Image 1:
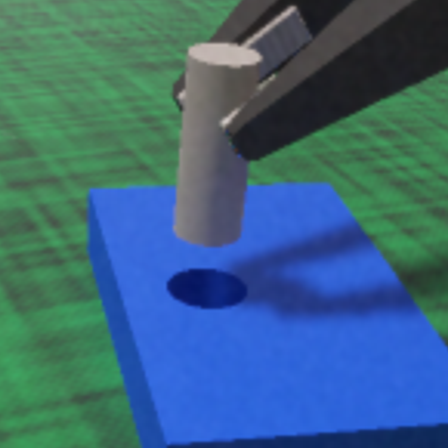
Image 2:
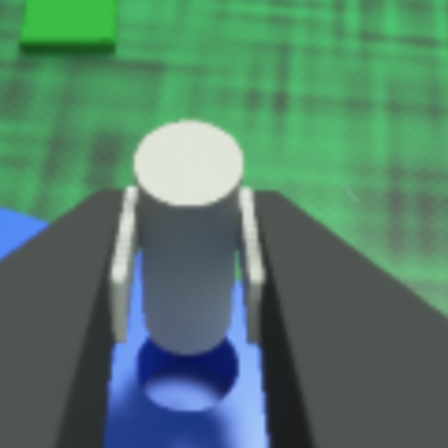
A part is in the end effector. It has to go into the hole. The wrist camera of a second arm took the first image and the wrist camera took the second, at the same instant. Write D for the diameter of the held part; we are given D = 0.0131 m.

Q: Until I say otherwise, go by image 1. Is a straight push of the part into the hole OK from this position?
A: Yes. It's lined up and straight, so push it straight in.
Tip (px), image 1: (207, 231)
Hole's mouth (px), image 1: (207, 288)
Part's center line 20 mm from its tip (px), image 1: (216, 135)
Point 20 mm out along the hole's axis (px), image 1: (215, 197)
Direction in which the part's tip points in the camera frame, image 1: [-0.08, 0.81, 0.58]
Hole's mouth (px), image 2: (187, 365)
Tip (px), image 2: (187, 315)
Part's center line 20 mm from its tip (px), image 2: (188, 237)
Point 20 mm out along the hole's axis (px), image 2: (188, 297)
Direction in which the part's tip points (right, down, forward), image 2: [0.00, 0.66, 0.75]
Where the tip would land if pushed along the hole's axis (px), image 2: (186, 358)
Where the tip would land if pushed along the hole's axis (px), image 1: (202, 289)
